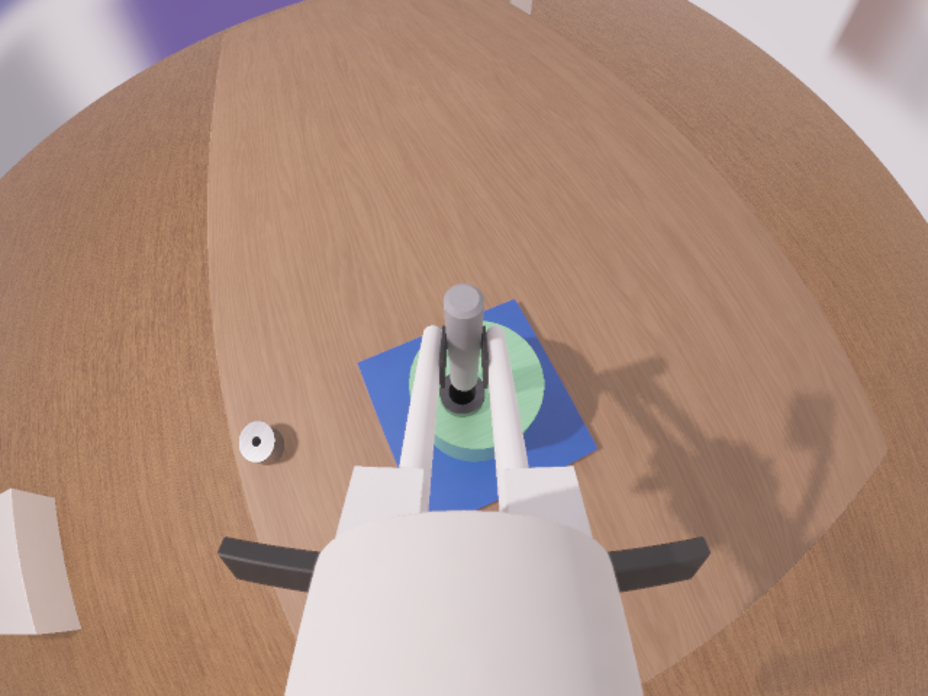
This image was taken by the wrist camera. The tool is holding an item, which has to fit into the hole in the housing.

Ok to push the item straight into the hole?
Not yet. Shift the item 1.1 mm left and 1.0 mm closer to the camera. Then slide it straight in.

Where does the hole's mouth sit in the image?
x=462, y=391

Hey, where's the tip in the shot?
x=464, y=379

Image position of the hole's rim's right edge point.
x=476, y=391

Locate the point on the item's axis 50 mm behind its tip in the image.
x=464, y=342

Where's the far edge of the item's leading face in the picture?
x=463, y=369

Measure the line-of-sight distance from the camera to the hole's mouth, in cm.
24.8 cm

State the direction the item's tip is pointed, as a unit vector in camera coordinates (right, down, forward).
[0.00, 0.40, 0.92]

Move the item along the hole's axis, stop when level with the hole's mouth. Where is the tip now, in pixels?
x=464, y=390

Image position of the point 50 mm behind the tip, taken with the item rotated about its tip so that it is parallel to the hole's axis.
x=464, y=342
